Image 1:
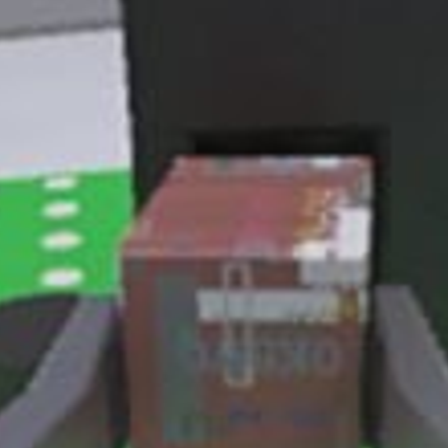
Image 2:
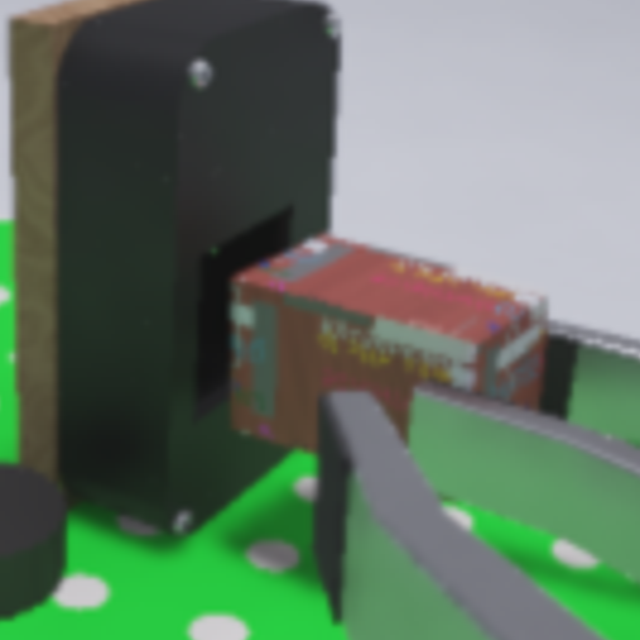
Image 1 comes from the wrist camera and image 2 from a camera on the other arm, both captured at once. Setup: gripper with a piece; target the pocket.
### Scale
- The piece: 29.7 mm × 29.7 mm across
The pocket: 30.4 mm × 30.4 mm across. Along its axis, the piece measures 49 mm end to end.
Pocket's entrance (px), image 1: (287, 226)
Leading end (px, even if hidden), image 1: (276, 247)
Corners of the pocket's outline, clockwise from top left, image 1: (191, 141), (377, 136), (377, 307), (201, 312)
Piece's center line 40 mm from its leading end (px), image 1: (249, 341)
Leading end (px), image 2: (277, 328)
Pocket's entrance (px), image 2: (244, 311)
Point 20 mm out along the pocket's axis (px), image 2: (336, 338)
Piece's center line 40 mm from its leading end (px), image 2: (463, 382)
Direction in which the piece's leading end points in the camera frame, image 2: [-0.69, -0.26, 0.67]
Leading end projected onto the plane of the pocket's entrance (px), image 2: (239, 317)
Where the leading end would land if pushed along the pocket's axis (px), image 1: (276, 230)
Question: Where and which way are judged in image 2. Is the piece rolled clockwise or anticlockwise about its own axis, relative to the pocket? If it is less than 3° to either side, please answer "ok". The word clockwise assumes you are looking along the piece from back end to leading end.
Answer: ok
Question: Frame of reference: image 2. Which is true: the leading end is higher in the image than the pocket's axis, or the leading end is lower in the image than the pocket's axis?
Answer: Lower
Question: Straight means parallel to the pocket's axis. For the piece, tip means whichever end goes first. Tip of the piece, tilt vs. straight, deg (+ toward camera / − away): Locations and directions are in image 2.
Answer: -6°
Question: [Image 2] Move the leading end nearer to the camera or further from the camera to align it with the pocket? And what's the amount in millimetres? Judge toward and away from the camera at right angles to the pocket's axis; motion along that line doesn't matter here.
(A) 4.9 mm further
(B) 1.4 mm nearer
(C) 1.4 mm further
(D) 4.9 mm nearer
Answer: C
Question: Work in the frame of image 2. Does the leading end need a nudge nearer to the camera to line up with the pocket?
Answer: No
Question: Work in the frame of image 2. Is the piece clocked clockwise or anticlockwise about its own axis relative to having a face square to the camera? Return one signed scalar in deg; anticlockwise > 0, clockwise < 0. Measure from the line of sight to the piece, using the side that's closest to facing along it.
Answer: 27
